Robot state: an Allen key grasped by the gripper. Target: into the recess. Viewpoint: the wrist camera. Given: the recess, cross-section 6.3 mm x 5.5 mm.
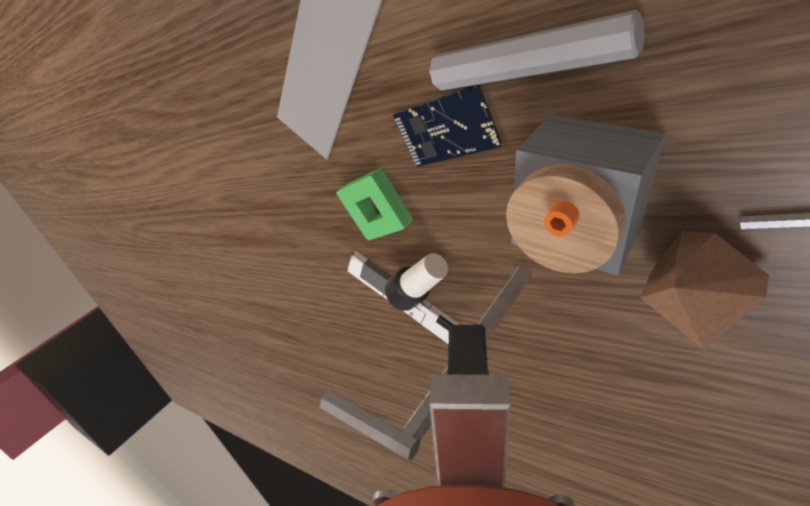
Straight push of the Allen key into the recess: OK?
Yes. It's lined up and straight, so slide it straight in.

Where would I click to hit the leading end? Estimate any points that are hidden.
[524, 271]

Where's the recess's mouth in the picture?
[557, 224]

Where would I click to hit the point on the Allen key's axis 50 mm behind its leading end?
[448, 380]

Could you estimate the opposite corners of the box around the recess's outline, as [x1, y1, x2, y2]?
[549, 217, 565, 231]

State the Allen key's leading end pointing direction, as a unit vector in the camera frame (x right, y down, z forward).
[0.55, -0.56, 0.62]

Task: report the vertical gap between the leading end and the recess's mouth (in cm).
3.00 cm

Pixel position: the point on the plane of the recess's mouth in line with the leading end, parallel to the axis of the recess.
[558, 223]

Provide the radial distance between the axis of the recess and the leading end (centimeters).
0.03 cm
